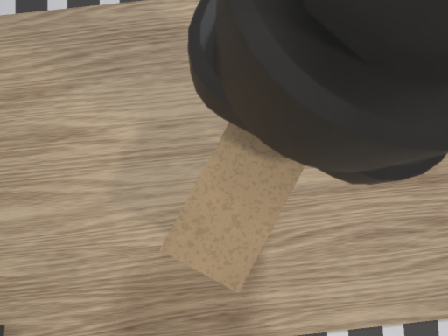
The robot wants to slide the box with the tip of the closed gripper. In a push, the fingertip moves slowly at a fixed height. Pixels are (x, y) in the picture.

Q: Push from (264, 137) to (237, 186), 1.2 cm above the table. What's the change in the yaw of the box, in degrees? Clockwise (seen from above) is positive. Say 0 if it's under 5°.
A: 0

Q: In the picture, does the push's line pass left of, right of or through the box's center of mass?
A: Through it

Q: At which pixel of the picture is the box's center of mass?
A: (228, 205)
